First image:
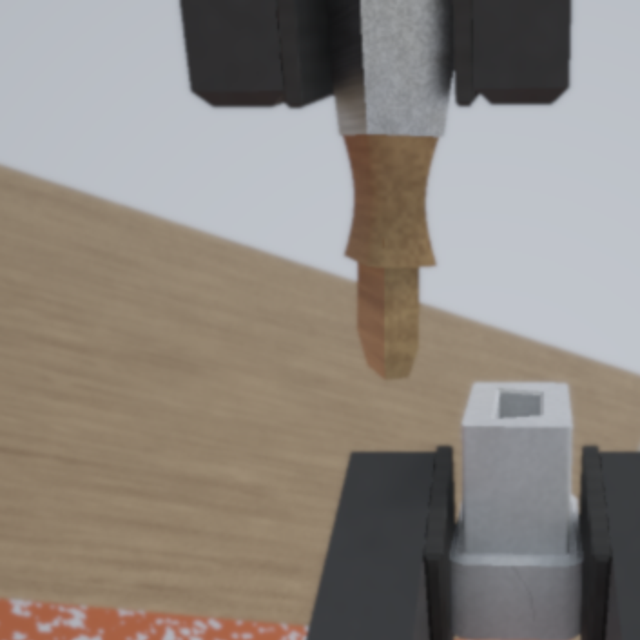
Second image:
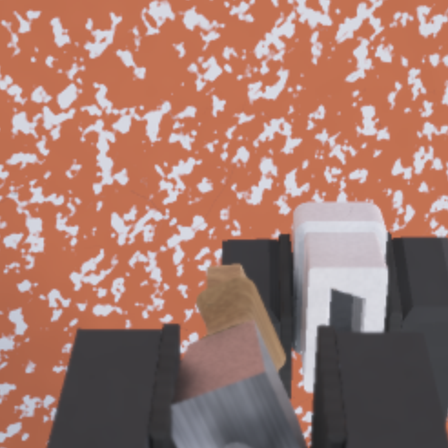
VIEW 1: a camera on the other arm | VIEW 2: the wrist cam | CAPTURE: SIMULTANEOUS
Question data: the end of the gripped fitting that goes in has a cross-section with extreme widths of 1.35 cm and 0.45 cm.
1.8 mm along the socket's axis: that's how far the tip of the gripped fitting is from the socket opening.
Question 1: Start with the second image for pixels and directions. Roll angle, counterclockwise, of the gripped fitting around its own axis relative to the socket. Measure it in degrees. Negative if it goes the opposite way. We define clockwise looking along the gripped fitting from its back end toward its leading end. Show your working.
Across its leading end, its midline runs from [229, 294] to [249, 286]
Matched to the socket, that would run from [228, 290] to [249, 290]
So it's rolled about 22° counterclockwise
Answer: 22

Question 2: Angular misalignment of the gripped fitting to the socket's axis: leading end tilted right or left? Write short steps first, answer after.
Leading end at [239, 290]
30 mm back along its center line: [244, 394]
If it were straight, that would be at [236, 396]
The difference has a component of 9.0 px right
At about 8.36 px/mm, that's 9.0 / 8.36 = 1.1 mm
Its back end leans asin(1.1 / 30) = 2° that way, so its leading end points left
Answer: left

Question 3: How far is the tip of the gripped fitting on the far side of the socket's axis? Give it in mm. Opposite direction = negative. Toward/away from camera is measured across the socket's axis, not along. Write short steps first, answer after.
The second image: leading end at [239, 290], socket at [344, 332]
The first image: leading end at [388, 372], socket at [518, 402]
Let g be the gap along the axis, d the offset away from the second image's camera, and s the offset to the right in the second image
s ≈ -15.0 mm
In the second image it looks -8.6 mm out along the axis: 0.46 g + 0.88 d + 0.09 s = -8.6
In the first image it looks 3.6 mm out along the axis: 0.97 g - 0.23 d + 0.02 s = 3.6
Solving: g = 1.8 mm, d = -9.2 mm
Answer: -9.2
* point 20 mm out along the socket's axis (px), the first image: [520, 218]
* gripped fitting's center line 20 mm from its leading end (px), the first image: [388, 198]
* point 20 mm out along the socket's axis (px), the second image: [356, 401]
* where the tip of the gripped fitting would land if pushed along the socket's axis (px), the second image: [239, 285]
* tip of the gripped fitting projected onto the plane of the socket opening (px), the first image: [388, 386]
